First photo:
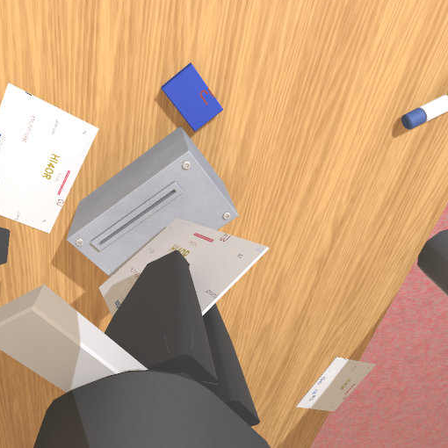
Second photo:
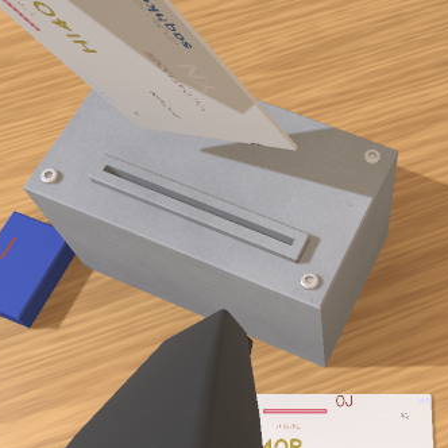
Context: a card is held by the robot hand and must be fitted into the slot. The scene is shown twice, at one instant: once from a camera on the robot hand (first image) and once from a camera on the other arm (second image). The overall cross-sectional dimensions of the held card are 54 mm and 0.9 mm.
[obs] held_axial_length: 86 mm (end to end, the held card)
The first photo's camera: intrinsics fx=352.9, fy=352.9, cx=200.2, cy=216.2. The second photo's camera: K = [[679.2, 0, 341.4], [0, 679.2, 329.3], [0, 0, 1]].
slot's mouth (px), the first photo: [136, 218]
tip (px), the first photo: [139, 251]
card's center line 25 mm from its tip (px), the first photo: [152, 262]
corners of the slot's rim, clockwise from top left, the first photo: [98, 243], [173, 189], [175, 192], [100, 245]
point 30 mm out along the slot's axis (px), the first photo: [134, 249]
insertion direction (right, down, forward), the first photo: [-0.14, -0.50, 0.86]
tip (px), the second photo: [210, 136]
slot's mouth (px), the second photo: [196, 204]
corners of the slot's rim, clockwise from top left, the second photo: [107, 165], [293, 238], [290, 245], [103, 171]
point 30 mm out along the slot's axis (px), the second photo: [168, 131]
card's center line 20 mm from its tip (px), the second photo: [152, 79]
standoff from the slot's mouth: 20 mm
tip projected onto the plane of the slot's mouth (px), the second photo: [224, 184]
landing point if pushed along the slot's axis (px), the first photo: [140, 231]

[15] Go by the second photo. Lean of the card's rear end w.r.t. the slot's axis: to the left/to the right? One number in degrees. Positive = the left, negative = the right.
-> 24

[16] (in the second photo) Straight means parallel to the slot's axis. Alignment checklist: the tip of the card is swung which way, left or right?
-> right

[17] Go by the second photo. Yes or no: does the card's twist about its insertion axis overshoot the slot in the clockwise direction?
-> Yes

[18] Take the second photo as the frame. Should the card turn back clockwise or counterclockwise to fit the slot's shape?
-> counterclockwise

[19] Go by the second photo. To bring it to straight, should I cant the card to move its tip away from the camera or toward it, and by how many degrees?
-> Tip away from the camera, 13°

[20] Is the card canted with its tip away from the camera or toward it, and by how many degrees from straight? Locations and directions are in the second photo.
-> Tip toward the camera, 13°

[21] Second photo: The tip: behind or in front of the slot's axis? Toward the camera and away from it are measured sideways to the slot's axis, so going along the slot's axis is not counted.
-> behind

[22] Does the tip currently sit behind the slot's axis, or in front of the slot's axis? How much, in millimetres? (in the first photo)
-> 9 mm behind

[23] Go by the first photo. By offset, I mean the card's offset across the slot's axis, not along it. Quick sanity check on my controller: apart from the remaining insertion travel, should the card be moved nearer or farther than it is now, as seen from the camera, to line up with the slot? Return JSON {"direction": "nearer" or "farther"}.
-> {"direction": "nearer"}
